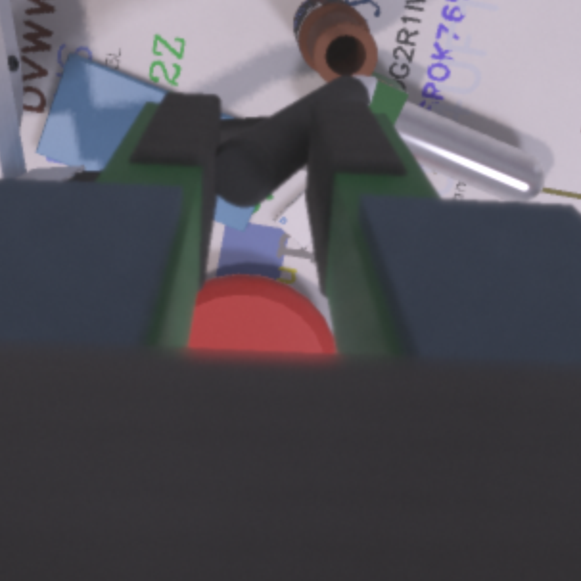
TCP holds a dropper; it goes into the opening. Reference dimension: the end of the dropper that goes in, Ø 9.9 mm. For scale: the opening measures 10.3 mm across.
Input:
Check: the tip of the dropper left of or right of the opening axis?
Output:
right
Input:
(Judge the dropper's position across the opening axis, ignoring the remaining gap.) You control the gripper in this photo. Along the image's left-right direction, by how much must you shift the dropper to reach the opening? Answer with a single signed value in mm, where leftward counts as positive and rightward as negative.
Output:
+5 mm
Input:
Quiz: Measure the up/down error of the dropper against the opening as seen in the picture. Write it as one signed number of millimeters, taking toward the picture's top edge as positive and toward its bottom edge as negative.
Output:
-4 mm
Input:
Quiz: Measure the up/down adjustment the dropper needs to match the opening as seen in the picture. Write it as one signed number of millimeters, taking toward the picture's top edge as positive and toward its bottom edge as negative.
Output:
+4 mm
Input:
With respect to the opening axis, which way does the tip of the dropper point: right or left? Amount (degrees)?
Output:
right, 19.2°
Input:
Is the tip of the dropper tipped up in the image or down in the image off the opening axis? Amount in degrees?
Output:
down, 0.9°
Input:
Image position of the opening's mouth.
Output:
(345, 55)
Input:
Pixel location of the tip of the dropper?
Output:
(372, 80)
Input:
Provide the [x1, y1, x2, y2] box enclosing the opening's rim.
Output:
[325, 34, 366, 75]
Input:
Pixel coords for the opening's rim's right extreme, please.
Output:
(366, 55)
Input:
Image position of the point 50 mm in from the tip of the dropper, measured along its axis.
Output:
(317, 119)
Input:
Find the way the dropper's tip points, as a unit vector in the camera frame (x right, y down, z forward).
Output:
[0.32, -0.26, 0.91]
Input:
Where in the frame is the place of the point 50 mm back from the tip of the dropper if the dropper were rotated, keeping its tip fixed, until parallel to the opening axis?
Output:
(408, 127)
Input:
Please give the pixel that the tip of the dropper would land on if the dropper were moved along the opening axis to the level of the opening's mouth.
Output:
(366, 72)
